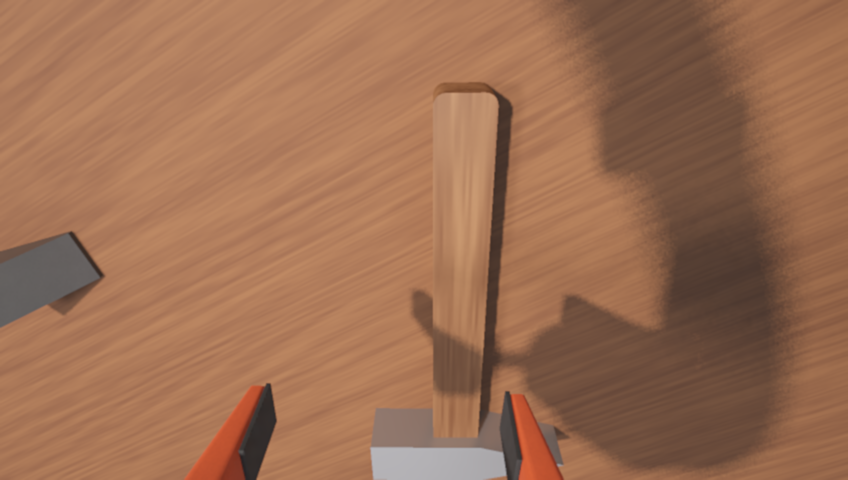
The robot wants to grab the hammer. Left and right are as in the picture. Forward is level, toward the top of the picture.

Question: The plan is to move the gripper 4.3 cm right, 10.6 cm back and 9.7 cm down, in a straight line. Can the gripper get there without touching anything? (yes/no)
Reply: yes

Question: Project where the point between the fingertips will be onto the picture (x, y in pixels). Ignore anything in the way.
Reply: [477, 407]

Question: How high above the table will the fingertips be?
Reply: 1.5 cm
